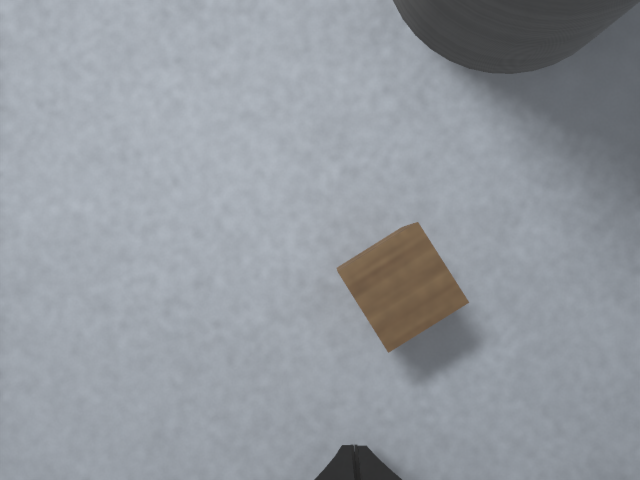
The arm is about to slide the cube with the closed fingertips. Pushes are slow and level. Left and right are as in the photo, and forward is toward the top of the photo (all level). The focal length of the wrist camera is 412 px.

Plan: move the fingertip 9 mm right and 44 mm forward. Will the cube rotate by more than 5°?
No.
